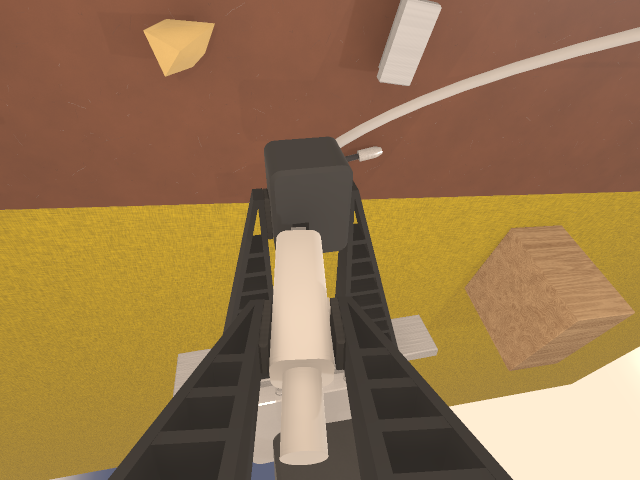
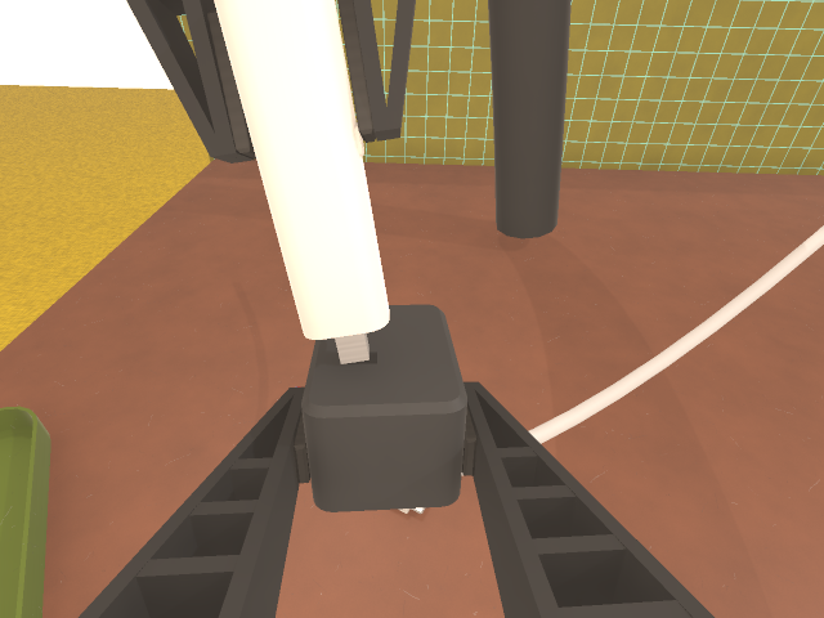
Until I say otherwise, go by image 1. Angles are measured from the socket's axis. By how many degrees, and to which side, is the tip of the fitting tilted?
8° to the right

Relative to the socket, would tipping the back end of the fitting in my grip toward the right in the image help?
Yes

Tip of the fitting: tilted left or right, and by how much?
Right by 8°

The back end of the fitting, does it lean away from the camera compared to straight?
No

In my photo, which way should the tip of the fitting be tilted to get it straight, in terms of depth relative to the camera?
Toward the camera

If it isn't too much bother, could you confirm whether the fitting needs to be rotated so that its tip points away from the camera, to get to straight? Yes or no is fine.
No

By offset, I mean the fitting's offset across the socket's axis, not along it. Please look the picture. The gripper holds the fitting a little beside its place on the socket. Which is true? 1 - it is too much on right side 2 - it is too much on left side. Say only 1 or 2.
2
